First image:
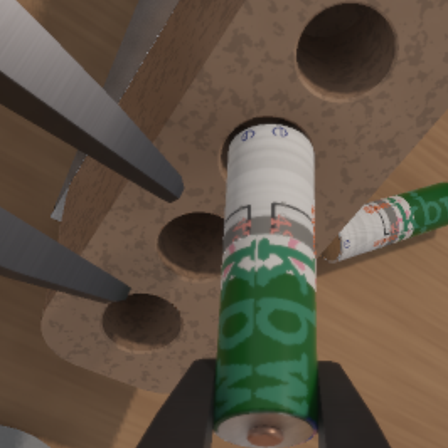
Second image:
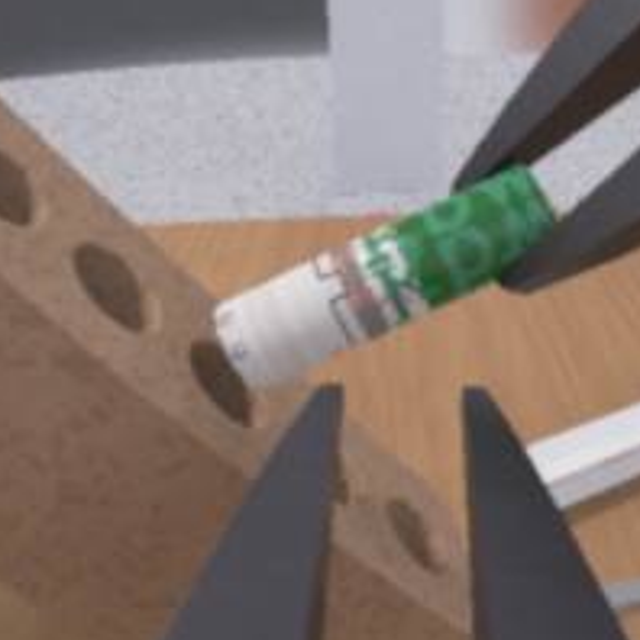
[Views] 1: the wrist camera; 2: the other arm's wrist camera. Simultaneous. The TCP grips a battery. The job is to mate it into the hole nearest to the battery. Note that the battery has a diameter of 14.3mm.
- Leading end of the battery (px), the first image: [271, 152]
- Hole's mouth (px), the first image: [266, 159]
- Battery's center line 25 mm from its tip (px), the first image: [268, 277]
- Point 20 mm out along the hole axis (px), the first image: [276, 225]
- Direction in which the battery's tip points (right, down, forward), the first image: [0.01, -0.86, 0.52]
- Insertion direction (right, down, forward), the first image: [-0.10, -0.66, 0.74]
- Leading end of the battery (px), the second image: [236, 350]
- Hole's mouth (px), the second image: [229, 382]
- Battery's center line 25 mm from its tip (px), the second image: [388, 278]
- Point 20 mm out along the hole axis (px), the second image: [323, 304]
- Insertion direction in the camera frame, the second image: [-0.77, 0.60, 0.22]
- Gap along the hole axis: 6 mm
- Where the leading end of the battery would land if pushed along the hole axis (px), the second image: [207, 375]
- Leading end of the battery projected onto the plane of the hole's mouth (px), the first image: [268, 134]
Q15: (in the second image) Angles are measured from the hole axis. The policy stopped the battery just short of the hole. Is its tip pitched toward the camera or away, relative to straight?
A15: Its tip is pitched toward the camera.
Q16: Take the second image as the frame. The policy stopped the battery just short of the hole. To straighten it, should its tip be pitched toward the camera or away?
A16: Its tip should be pitched away from the camera.
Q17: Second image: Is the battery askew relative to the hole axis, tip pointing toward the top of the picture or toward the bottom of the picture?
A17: Up
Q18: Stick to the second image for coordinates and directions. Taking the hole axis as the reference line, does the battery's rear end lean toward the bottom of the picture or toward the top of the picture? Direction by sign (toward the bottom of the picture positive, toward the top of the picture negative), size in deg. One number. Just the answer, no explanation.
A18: 14
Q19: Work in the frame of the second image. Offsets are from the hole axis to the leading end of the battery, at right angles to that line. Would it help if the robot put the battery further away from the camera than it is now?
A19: Yes
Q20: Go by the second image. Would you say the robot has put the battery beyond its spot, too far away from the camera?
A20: No
